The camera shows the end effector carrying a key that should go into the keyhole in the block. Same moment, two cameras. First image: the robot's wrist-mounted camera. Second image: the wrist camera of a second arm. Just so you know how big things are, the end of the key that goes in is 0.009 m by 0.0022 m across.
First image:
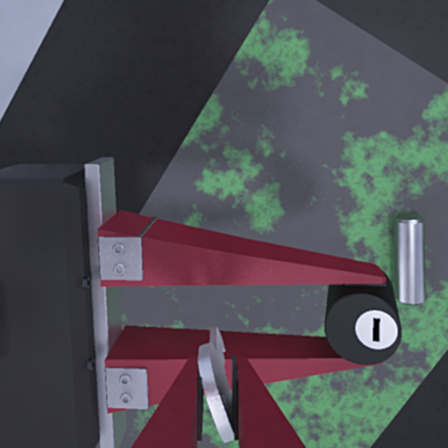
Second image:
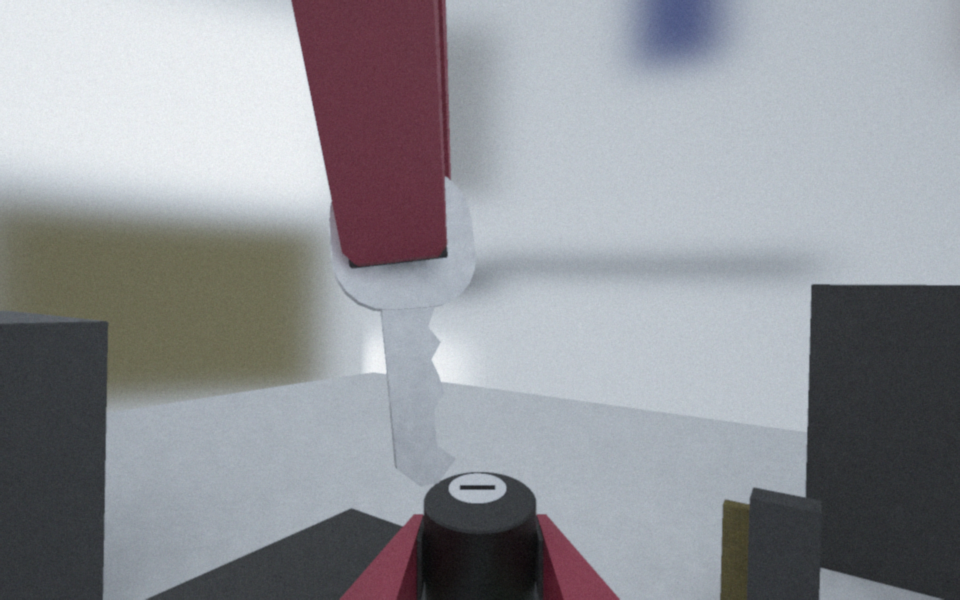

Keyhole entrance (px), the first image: (376, 329)
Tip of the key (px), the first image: (217, 336)
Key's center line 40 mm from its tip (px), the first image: (218, 395)
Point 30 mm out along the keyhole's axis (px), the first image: (381, 374)
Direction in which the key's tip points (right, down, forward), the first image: [-0.02, -0.01, 1.00]
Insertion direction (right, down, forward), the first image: [0.24, -0.13, 0.96]
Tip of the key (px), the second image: (427, 483)
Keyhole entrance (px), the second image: (477, 487)
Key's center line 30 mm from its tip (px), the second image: (408, 284)
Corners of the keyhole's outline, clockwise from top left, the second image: (459, 485), (495, 485), (495, 490), (459, 490)
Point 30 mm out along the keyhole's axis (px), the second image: (477, 376)
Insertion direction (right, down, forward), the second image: [0.00, 0.99, 0.15]
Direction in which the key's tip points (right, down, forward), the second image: [0.11, 0.99, -0.11]
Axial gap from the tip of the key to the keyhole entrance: 30.0 mm
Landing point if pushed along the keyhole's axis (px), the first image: (236, 300)

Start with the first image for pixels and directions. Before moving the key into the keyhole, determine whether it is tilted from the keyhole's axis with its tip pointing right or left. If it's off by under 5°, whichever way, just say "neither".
Left

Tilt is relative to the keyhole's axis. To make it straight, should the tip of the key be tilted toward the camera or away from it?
The tip should be tilted 9° toward the camera.

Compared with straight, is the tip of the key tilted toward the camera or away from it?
The tip is tilted 9° away from the camera.

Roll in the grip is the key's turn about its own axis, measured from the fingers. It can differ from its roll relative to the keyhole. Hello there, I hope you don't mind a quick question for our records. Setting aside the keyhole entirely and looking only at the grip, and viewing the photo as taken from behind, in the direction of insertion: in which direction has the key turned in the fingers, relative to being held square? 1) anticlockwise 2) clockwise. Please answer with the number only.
1

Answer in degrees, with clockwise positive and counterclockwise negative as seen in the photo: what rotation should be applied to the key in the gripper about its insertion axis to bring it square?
+19°

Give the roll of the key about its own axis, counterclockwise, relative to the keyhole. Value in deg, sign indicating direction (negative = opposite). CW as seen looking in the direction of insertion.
19

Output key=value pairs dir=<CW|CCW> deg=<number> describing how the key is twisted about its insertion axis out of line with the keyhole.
dir=CCW deg=19

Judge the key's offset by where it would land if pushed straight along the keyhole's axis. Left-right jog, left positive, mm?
-53.6 mm

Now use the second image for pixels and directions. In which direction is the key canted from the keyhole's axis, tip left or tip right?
Right
